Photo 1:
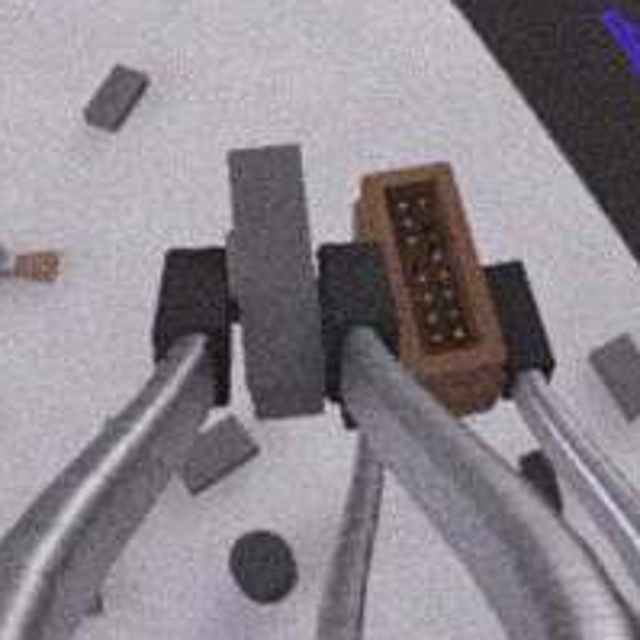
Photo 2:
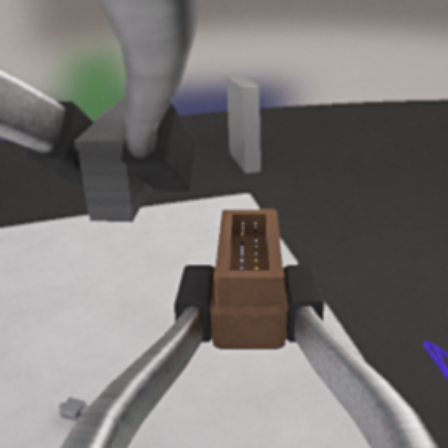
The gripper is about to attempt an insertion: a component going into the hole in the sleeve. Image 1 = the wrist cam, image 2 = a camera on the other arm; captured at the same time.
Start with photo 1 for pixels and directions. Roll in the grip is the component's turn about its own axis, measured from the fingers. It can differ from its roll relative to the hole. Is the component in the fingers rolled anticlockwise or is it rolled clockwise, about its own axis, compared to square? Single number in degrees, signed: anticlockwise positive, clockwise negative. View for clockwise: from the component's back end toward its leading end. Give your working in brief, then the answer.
Across its leading end, its midline runs from [246, 314] to [313, 308]
Square in the fingers, that would run from [246, 313] to [313, 310]
So it's rolled about 3° anticlockwise
Final answer: +3
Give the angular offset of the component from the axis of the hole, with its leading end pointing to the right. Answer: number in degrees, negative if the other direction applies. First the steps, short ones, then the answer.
Leading end at [279, 311]
20 mm back along its center line: [274, 259]
If it were straight, that would be at [272, 252]
The difference has a component of 1.9 px to the right
At about 6.82 px/mm, that's 1.9 / 6.82 = 0.3 mm
Its back end leans asin(0.3 / 20) = 1° that way, so its leading end points to the left
Final answer: -1
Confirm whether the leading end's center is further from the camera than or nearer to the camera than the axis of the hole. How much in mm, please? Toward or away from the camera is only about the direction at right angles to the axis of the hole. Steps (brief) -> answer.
Photo 1: leading end at [279, 311], hole at [430, 263]
Photo 2: leading end at [132, 189], hole at [249, 239]
Let g be the gap along the axis, d the offset away from photo 1's camera, and s the offset to the right in photo 1
s ≈ -26.3 mm
In photo 1 it looks -11.7 mm out along the axis: 0.48 g + 0.87 d + 0.12 s = -11.7
In photo 2 it looks 13.2 mm out along the axis: 0.89 g + 0.45 d - 0.11 s = 13.2
Solving: g = 22.9 mm, d = -22.5 mm
Final answer: nearer, 22.5 mm
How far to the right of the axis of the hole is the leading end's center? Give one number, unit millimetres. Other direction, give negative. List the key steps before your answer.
Leading end at [279, 311], hole at [430, 263]
Gap along the axis ≈ 22.9 mm
Pushed straight in, it lands at [286, 365]
Its miss has a component of 140.5 px to the left
Scale that way ≈ 5.35 px/mm
Offset = 140.5 / 5.35 = 26.3 mm
Final answer: -26.3
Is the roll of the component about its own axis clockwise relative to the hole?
yes
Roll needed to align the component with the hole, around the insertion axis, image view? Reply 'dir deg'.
ccw 4
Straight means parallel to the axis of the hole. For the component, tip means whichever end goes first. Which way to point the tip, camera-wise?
Toward the camera.
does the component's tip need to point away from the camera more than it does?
no
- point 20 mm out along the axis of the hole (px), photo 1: [439, 209]
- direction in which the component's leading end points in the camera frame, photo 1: [0.03, 0.47, 0.88]
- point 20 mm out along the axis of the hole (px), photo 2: [249, 177]
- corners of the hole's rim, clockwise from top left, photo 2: [232, 213], [265, 213], [270, 270], [228, 270]
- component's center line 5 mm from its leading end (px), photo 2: [130, 171]
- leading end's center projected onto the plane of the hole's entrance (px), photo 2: [140, 264]
